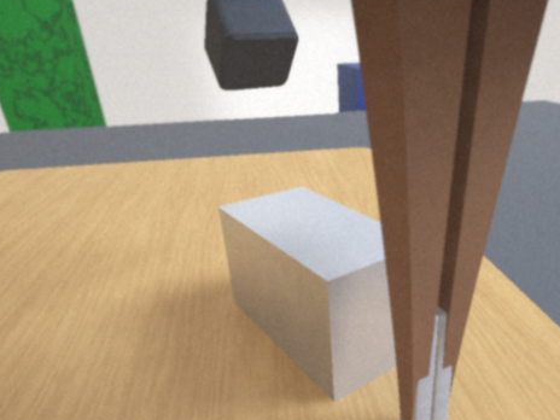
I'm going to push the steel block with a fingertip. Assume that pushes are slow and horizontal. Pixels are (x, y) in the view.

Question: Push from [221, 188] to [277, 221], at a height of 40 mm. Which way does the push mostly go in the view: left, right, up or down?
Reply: right

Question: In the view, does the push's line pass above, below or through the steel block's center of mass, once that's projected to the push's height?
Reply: Through it

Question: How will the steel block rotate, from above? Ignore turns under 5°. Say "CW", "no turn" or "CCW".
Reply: no turn
